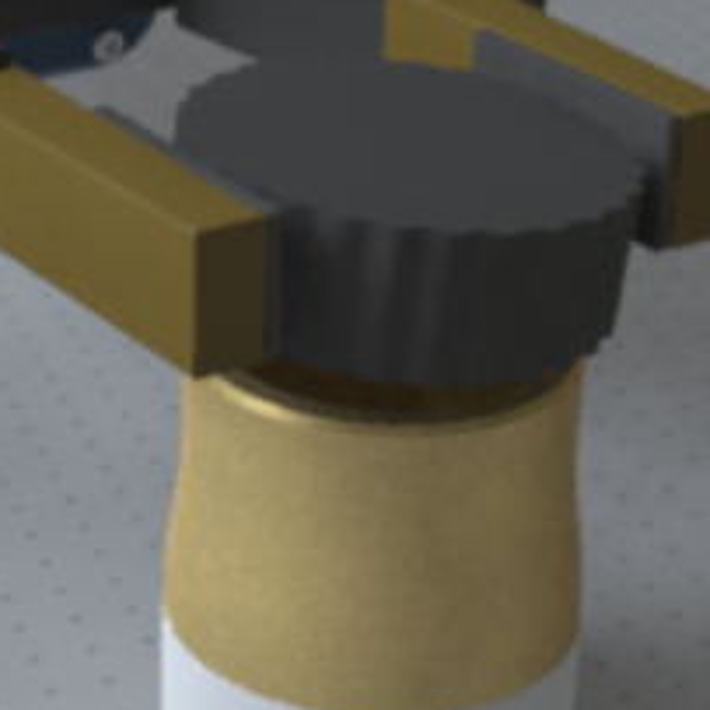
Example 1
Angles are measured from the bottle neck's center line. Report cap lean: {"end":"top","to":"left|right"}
{"end":"top","to":"right"}

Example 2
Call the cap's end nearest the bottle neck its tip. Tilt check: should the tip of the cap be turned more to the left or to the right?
right
